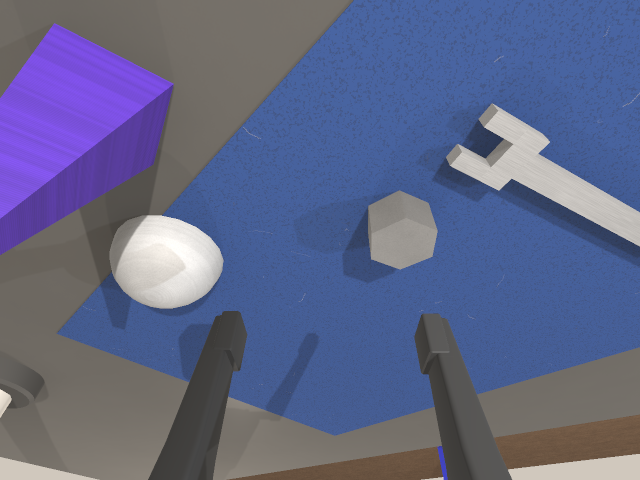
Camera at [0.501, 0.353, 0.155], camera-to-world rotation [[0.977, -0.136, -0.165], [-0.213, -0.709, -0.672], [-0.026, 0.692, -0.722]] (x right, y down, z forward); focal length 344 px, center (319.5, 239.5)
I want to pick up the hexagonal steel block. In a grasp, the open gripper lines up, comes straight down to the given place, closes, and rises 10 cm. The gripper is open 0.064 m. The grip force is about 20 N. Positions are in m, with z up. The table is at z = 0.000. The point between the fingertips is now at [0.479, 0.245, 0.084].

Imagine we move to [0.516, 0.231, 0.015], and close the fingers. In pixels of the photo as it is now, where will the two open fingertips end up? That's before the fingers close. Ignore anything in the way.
[342, 216] and [465, 217]

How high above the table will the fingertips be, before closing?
0.015 m

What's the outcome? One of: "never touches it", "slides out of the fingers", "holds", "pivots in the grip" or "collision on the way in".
holds

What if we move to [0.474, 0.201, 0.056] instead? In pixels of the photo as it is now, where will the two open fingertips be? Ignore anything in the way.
[275, 322] and [399, 323]
